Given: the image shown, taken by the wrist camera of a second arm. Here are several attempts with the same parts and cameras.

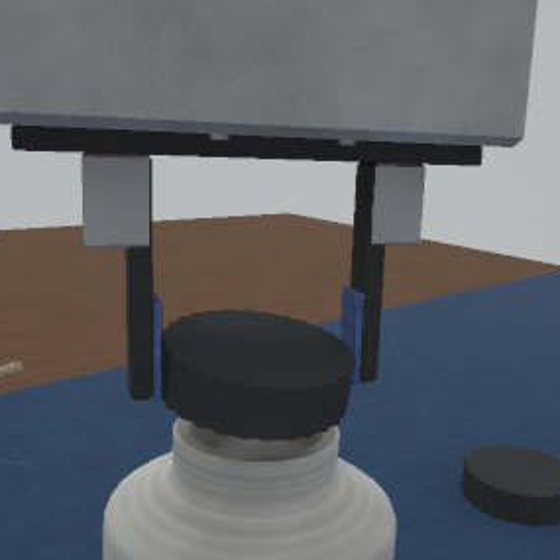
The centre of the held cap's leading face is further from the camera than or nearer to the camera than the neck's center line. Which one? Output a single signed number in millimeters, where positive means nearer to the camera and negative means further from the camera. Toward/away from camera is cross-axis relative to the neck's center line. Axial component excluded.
5
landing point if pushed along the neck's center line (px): [251, 432]
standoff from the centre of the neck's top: 13 mm

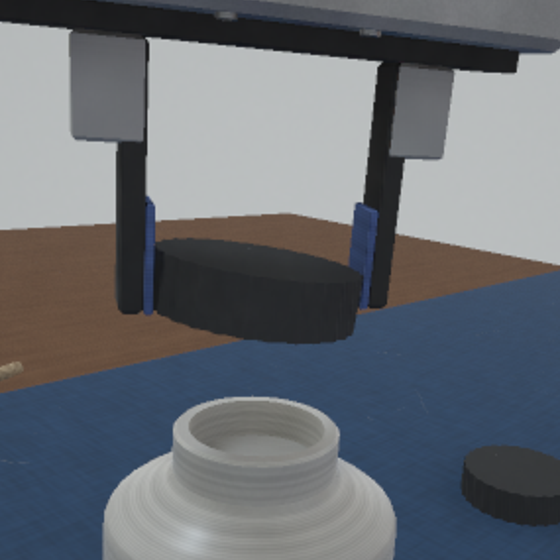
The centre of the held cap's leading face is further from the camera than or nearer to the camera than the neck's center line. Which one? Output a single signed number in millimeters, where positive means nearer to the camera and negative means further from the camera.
17
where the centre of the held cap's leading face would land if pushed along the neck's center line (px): [245, 448]
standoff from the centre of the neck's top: 41 mm

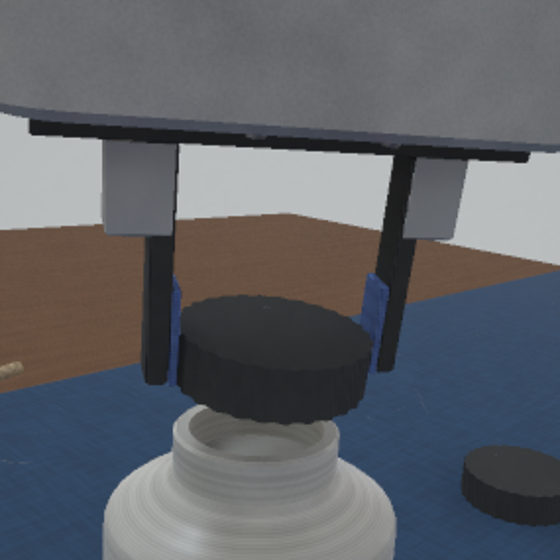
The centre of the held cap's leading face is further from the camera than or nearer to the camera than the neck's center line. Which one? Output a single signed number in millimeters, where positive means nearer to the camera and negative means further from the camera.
8
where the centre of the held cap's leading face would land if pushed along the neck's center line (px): [265, 437]
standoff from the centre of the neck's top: 20 mm

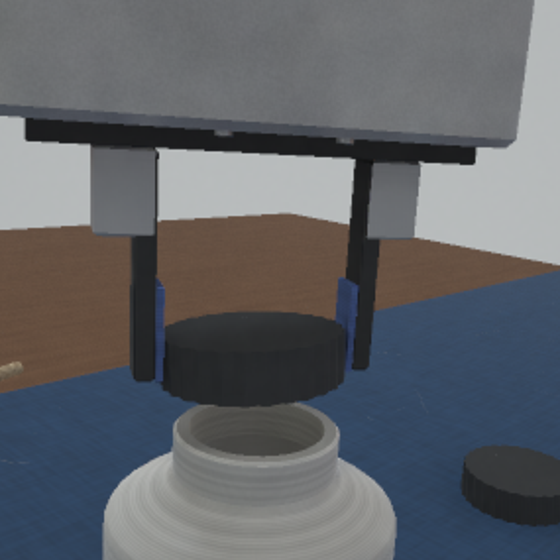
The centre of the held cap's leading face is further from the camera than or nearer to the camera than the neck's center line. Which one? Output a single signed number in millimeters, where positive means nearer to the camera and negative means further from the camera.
-5
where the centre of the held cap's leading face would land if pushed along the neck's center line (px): [251, 419]
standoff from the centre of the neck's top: 14 mm

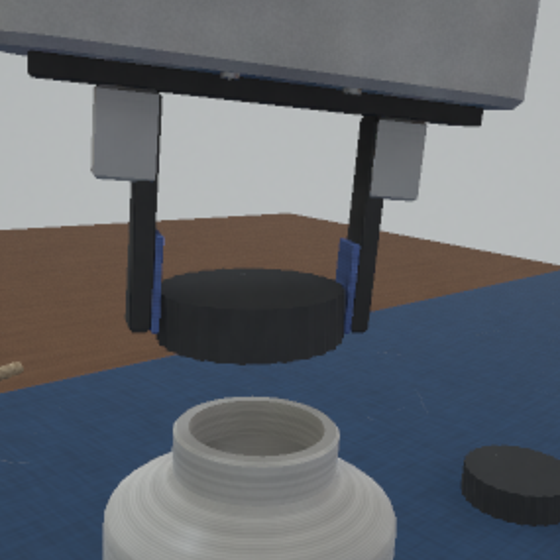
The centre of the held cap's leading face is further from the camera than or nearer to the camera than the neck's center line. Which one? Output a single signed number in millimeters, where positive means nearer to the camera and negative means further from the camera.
-5
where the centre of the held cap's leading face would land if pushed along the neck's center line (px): [246, 418]
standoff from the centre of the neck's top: 28 mm

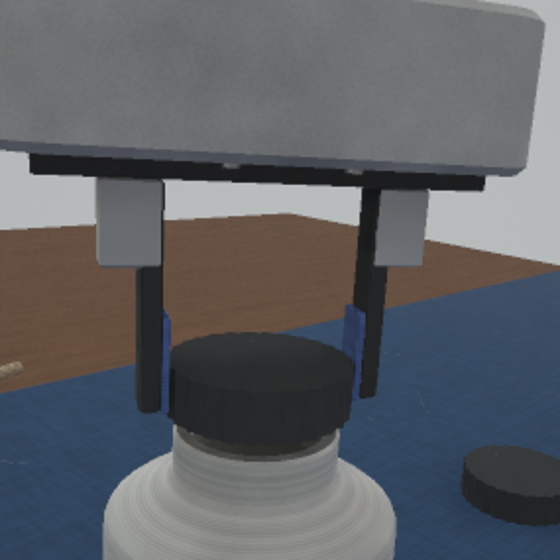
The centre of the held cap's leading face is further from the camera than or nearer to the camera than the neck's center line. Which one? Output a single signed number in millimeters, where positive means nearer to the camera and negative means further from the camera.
0
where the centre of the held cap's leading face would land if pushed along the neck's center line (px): [257, 425]
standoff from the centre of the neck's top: 7 mm

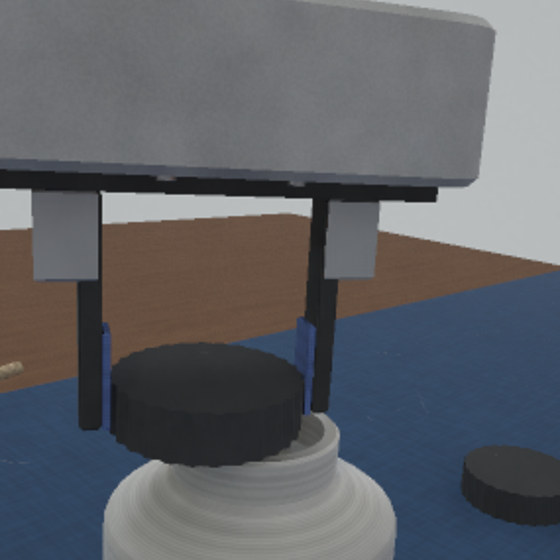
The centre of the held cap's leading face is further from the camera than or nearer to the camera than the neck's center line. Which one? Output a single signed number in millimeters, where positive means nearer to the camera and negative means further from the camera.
5
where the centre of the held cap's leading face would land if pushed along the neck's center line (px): [206, 430]
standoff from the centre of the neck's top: 3 mm

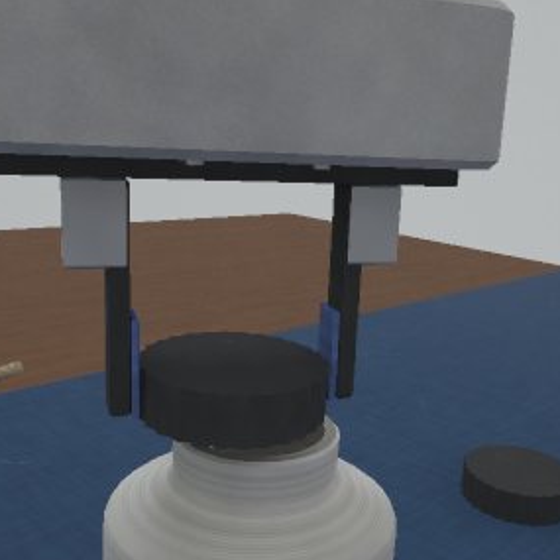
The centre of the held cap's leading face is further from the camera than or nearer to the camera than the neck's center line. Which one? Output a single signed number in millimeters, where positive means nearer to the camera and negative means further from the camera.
3
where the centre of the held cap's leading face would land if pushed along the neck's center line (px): [231, 428]
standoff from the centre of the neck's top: 7 mm
